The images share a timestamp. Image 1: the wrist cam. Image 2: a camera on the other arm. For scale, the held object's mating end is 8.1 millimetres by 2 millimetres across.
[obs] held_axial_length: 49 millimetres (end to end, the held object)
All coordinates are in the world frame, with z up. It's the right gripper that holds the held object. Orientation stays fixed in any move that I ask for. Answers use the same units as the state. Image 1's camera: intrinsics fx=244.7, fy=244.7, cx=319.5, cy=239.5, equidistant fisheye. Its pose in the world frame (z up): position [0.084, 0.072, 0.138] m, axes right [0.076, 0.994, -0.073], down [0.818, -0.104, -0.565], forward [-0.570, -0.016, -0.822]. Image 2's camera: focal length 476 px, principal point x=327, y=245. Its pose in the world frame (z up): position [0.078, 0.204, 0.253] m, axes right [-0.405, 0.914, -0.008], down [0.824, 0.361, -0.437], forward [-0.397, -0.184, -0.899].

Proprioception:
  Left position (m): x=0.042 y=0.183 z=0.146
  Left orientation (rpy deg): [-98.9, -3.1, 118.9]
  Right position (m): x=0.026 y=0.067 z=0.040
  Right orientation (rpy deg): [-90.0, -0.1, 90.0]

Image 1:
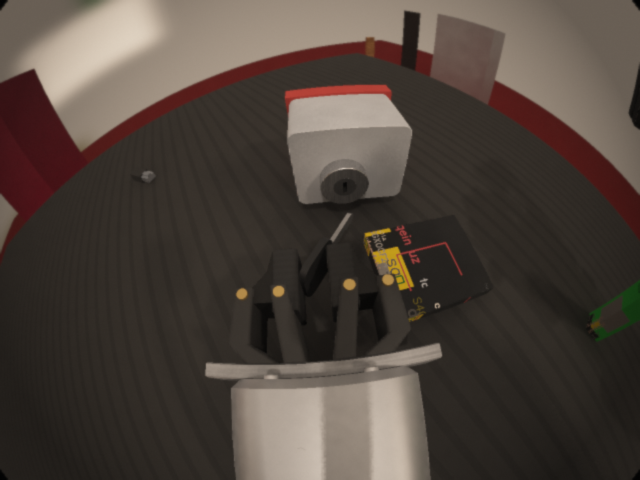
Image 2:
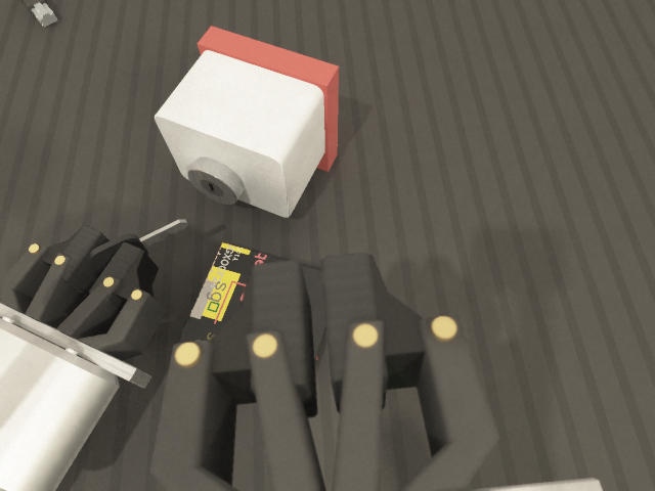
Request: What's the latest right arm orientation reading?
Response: [-90.0, -0.1, 90.0]

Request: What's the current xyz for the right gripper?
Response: x=0.026 y=0.067 z=0.040

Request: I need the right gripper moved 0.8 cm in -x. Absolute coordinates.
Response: x=0.018 y=0.067 z=0.040
